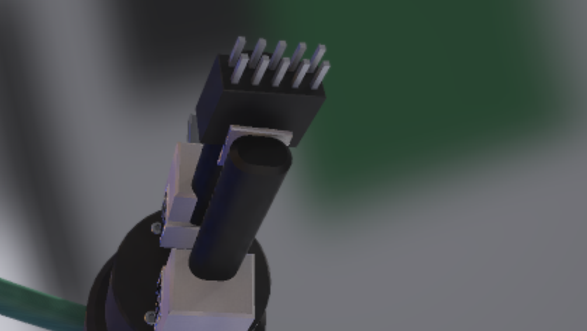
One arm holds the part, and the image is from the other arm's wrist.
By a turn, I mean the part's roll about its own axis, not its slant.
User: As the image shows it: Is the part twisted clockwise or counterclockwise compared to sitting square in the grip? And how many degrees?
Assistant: Counterclockwise, 7 degrees
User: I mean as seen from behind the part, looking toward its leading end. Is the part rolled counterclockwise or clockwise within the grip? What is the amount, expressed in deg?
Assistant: Clockwise, 7 degrees
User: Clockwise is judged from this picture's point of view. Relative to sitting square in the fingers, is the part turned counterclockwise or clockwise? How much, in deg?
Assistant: Counterclockwise, 7 degrees
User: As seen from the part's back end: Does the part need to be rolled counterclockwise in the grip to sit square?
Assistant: Yes
